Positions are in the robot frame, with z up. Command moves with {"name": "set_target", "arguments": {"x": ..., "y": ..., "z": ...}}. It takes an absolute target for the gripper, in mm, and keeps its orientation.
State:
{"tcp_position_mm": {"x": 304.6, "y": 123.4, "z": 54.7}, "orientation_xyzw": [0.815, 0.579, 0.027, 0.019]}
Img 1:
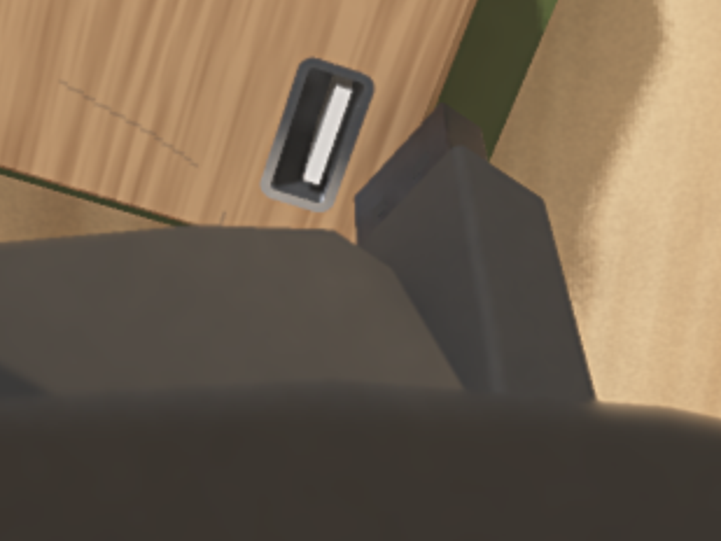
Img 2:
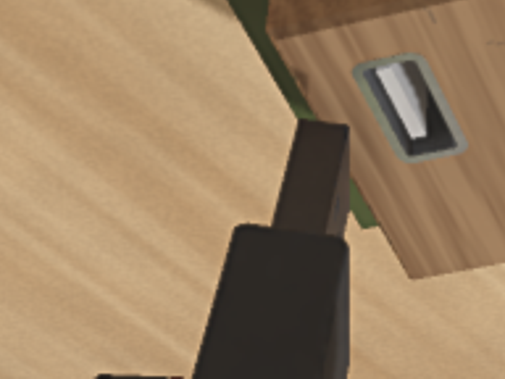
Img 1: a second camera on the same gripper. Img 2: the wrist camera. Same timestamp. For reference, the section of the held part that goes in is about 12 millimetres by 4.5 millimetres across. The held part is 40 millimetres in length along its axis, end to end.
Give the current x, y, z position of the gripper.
{"x": 304.6, "y": 123.4, "z": 54.7}
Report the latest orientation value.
[0.815, 0.579, 0.027, 0.019]
